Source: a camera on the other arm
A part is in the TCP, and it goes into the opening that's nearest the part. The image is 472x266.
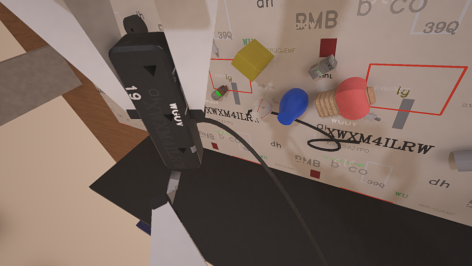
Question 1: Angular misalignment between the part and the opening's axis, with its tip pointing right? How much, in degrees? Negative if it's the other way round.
0

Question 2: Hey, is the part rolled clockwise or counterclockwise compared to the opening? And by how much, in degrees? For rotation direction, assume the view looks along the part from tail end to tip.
Hard to tell from this view: probably between 55° clockwise and 10° clockwise. A closer look or another angle would help.

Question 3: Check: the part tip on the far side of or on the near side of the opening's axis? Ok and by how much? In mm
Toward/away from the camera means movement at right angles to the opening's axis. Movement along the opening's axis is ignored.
Far side, 3.2 mm

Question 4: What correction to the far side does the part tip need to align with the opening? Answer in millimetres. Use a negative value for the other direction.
-3.2

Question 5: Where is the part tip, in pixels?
(176, 172)

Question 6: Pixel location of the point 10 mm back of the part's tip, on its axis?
(172, 187)

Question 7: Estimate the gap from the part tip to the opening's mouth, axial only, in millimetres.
14.6 mm

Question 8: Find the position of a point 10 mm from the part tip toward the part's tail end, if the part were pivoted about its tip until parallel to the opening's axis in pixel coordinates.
(172, 187)
